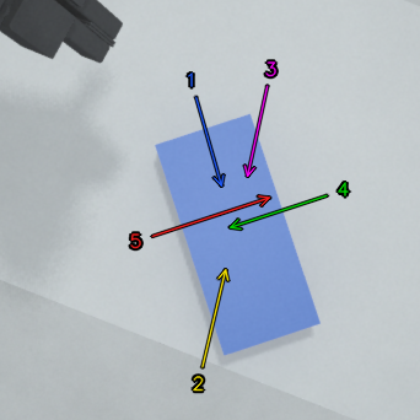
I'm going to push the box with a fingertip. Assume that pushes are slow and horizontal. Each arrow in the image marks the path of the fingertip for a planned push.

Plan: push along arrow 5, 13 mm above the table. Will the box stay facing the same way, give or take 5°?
No
